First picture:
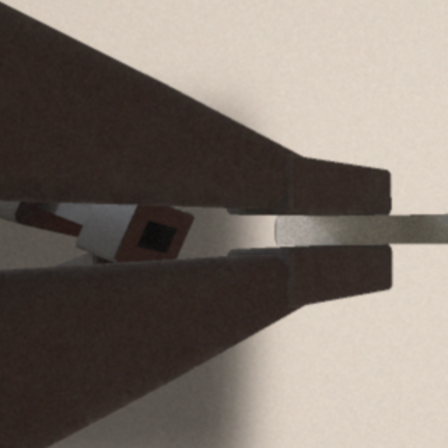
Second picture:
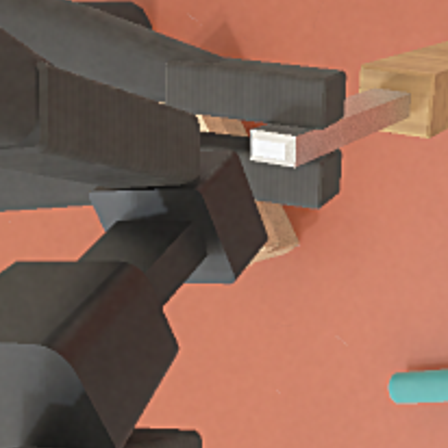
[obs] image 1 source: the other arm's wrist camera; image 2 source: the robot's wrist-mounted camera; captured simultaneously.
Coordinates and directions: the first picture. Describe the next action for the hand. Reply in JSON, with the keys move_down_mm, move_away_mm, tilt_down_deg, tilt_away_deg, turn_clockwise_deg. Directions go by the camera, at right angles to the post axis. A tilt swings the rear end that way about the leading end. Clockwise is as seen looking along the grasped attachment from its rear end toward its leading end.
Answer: {"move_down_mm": -0.8, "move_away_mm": -7.0, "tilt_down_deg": 19, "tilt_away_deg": -1, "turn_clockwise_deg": 12}
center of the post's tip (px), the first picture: (283, 231)
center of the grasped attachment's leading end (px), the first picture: (157, 237)
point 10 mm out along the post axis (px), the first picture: (231, 232)
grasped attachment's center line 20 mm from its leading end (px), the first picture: (75, 206)
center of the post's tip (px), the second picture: (269, 149)
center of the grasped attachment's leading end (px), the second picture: (200, 197)
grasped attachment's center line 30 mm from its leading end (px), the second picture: (51, 354)
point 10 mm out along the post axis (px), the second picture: (235, 162)
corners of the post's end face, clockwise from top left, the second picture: (253, 139), (285, 144), (284, 160), (253, 154)
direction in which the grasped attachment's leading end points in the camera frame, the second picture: [0.36, -0.60, 0.72]
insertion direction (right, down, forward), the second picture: [0.36, -0.31, 0.88]
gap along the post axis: 31.2 mm
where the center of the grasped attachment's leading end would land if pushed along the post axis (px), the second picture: (311, 151)
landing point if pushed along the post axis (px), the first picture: (305, 235)
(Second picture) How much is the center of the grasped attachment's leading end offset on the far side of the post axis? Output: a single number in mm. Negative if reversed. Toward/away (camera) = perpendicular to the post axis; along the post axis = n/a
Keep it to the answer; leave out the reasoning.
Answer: -6.6
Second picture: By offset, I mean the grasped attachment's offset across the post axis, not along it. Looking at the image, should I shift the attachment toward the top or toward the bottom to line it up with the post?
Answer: Shift it toward the top of the image.
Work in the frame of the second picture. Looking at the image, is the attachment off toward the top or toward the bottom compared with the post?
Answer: It's off toward the bottom of the image.
